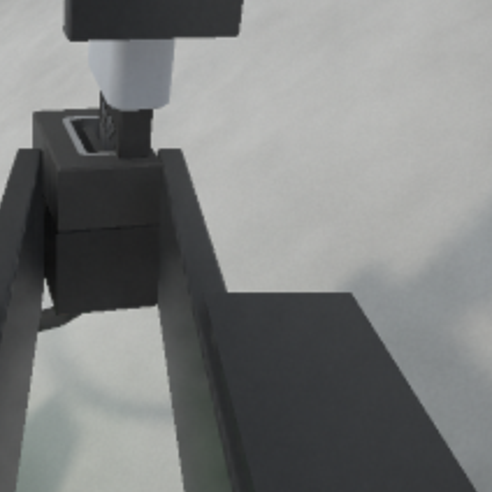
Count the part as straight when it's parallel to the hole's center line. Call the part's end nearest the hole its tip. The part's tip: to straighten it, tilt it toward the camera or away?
Toward, by 6°.

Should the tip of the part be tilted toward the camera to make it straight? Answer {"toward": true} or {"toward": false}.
{"toward": true}

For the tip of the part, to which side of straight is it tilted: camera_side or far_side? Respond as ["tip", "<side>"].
["tip", "far_side"]

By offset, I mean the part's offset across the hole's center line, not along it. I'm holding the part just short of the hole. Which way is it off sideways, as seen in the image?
Right.

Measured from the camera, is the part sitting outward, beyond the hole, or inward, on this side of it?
Inward
